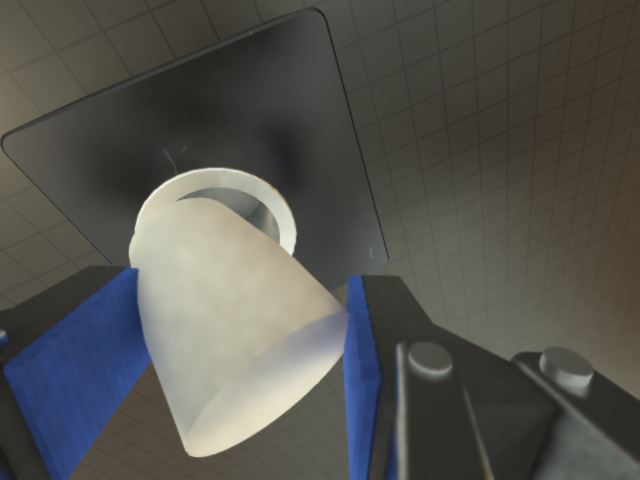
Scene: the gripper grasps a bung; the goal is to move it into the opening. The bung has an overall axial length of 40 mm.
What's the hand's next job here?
Swing the bung's tail end 26° left and 10° toward the camera, pivoting on its leading end. Move the bung 8.1 mm right and 5.4 mm away from the camera. Then guide it straight in.
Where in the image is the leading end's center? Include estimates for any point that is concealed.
[187, 242]
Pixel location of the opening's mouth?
[221, 242]
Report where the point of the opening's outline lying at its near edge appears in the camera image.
[225, 187]
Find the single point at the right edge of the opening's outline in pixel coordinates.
[279, 244]
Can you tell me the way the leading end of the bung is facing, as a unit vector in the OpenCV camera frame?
[-0.62, -0.60, 0.51]
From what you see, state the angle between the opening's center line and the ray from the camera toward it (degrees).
31°
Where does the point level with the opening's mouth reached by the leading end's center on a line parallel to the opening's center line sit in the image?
[189, 223]
